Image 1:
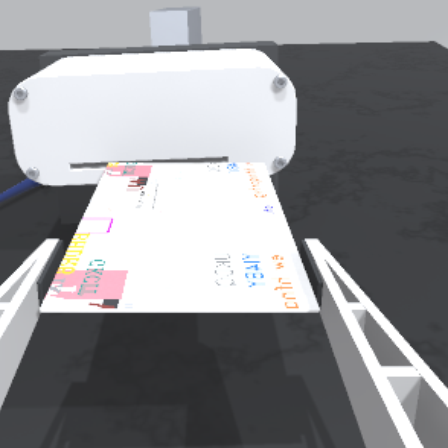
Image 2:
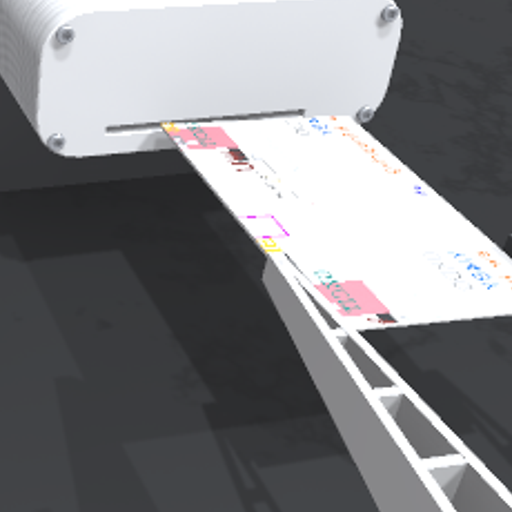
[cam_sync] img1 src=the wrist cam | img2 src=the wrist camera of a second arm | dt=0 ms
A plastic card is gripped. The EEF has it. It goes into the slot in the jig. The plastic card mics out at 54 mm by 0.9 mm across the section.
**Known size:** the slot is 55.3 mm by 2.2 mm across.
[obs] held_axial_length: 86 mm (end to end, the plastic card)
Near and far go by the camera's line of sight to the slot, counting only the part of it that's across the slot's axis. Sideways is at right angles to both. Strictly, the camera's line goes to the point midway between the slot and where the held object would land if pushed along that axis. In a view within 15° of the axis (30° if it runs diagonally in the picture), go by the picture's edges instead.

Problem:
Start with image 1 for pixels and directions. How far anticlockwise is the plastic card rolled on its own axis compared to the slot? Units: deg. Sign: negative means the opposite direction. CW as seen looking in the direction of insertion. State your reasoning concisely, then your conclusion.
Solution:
Across its tip, its midline runs from (112, 163) to (260, 163)
Matched to the slot, that would run from (112, 167) to (260, 160)
So it's rolled about 3° clockwise
Answer: -3
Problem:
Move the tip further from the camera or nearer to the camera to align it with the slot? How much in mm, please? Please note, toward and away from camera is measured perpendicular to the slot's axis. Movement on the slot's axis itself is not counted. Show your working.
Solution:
Image 1: tip at (186, 163), slot at (148, 163)
Image 2: tip at (256, 121), slot at (207, 122)
Let g be the gap along the axis, d the offset away from image 1's camera, and s the offset to the right in image 1
s ≈ 13.1 mm
In image 1 it looks -3.1 mm out along the axis: 0.34 g + 0.93 d - 0.1 s = -3.1
In image 2 it looks 8.1 mm out along the axis: 0.61 g + 0.45 d + 0.65 s = 8.1
Solving: g = 1.0 mm, d = -2.3 mm
Answer: 2.3 mm further
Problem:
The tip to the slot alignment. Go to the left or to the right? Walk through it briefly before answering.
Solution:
Tip at (186, 163), slot at (148, 163)
Gap along the axis ≈ 1.2 mm
Pushed straight in, it lands at (186, 162)
Its miss has a component of 37.4 px to the right
Scale that way ≈ 2.86 px/mm
Offset = 37.4 / 2.86 = 13.1 mm
Answer: left
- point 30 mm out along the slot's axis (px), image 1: (140, 197)
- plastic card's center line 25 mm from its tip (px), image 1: (185, 191)
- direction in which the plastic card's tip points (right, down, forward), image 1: [0.00, -0.30, 0.95]
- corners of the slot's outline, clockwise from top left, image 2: (107, 127), (304, 110), (302, 117), (106, 135)
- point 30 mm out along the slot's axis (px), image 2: (260, 180)
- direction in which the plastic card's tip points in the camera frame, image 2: [-0.26, -0.52, 0.81]
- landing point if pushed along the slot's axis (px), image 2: (254, 119)
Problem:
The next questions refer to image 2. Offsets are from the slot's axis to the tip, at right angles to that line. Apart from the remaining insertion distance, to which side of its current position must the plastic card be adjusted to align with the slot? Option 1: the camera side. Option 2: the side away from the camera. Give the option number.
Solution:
1
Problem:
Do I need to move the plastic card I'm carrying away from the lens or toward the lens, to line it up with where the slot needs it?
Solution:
I need to move it toward the lens.
